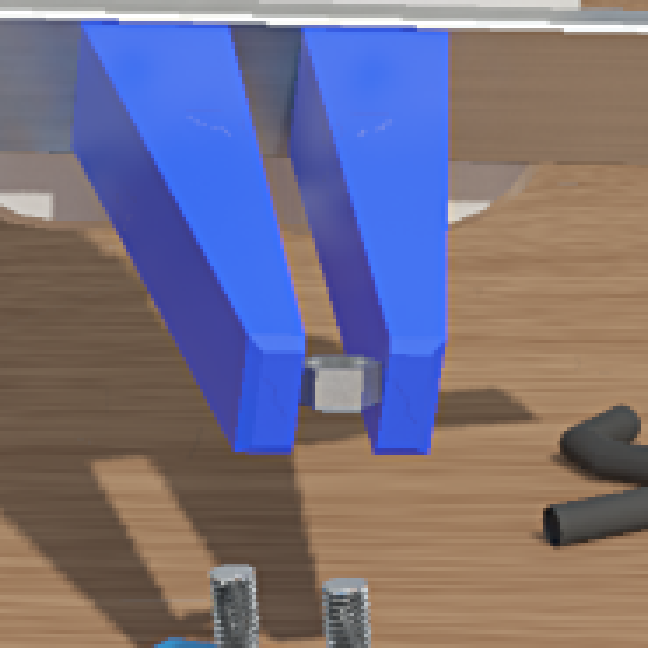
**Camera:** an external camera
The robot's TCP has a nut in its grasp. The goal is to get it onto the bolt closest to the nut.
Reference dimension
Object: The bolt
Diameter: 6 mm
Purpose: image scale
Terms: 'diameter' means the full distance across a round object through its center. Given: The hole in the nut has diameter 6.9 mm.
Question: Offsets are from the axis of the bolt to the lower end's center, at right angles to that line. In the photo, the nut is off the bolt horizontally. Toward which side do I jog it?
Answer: The left side
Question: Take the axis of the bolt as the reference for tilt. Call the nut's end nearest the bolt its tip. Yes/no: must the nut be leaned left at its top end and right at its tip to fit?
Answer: yes
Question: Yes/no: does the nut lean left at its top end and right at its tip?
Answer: no
